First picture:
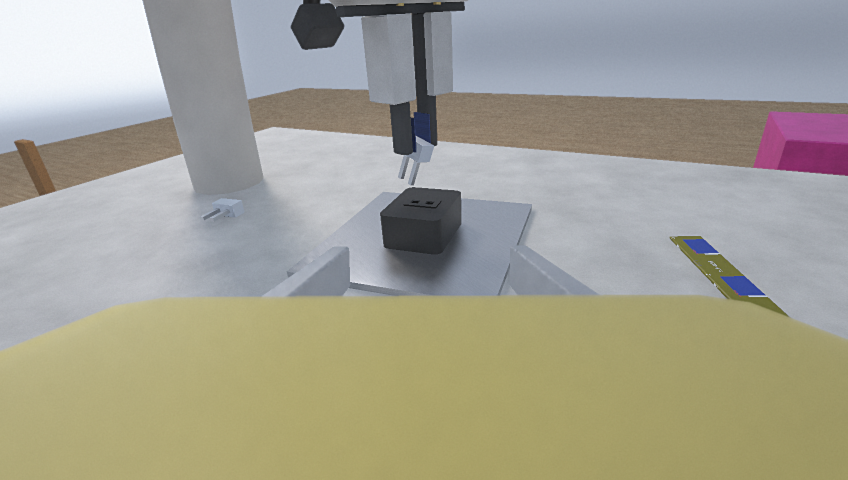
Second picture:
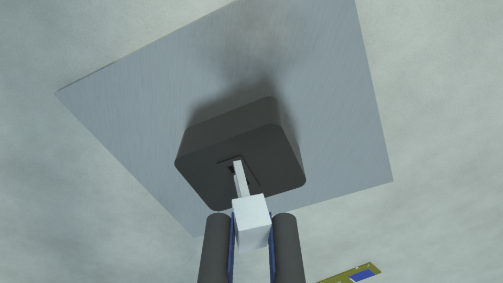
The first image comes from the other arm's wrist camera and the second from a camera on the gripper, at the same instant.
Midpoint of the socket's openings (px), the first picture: x=422, y=202
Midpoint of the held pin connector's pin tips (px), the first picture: x=405, y=181
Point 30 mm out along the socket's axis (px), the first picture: x=420, y=165
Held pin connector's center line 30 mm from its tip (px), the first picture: x=415, y=145
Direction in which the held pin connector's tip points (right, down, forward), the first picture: [-0.27, 0.86, 0.43]
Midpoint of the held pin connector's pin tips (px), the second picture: x=237, y=170
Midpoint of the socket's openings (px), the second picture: x=239, y=176
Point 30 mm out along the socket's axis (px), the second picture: x=236, y=221
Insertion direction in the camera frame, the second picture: [0.00, -0.61, 0.79]
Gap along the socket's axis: 13.4 mm
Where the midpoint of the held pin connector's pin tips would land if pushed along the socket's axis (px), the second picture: x=238, y=152
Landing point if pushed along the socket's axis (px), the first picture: x=406, y=197
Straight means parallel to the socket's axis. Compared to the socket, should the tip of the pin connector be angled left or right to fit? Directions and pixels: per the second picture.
Right.
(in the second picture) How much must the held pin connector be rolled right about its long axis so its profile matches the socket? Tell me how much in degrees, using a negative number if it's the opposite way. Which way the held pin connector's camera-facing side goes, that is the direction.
-24
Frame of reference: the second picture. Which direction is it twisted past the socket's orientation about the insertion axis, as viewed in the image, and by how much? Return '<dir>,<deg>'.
clockwise,24
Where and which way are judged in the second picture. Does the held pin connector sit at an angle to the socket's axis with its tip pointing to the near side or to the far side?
Near side
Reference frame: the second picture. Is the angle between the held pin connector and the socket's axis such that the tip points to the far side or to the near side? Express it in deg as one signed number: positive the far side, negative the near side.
-13
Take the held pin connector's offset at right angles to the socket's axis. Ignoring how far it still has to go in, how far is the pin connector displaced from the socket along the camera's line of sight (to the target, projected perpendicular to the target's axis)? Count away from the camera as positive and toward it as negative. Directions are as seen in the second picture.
-17.7 mm
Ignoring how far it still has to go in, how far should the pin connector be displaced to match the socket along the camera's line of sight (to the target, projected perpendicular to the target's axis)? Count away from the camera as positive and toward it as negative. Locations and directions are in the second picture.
+17.7 mm
